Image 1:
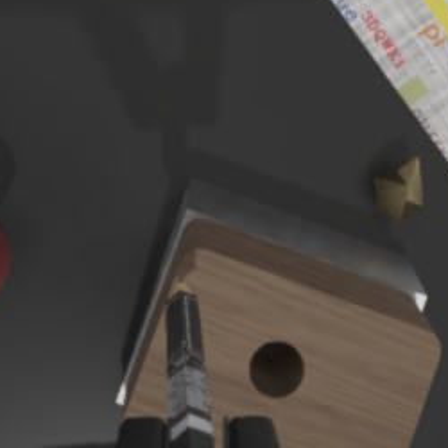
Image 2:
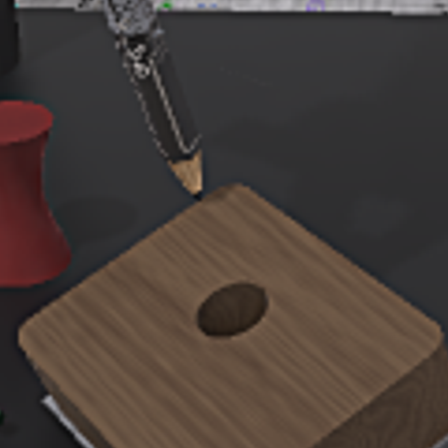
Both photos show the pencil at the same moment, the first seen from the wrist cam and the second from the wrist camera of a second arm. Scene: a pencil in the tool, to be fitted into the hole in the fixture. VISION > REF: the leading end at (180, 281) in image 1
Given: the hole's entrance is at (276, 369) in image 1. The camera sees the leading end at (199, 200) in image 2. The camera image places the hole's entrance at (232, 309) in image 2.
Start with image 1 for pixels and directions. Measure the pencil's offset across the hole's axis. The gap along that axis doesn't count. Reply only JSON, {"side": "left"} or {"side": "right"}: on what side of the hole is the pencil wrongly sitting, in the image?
{"side": "left"}
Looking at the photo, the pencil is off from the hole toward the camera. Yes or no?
Yes
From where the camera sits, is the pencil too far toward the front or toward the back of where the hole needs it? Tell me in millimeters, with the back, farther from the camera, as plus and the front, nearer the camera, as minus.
-30.7 mm
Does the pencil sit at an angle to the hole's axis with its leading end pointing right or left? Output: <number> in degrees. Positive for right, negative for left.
-4
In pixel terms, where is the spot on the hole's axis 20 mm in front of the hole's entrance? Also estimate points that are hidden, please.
(284, 411)
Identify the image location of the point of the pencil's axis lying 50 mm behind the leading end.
(187, 376)
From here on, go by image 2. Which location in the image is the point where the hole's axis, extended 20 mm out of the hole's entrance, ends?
(203, 247)
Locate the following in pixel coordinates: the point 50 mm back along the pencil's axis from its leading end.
(140, 40)
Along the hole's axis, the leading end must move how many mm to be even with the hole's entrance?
1.4 mm
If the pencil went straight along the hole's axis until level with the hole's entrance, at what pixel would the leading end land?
(201, 204)
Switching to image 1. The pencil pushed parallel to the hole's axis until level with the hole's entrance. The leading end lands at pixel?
(180, 279)
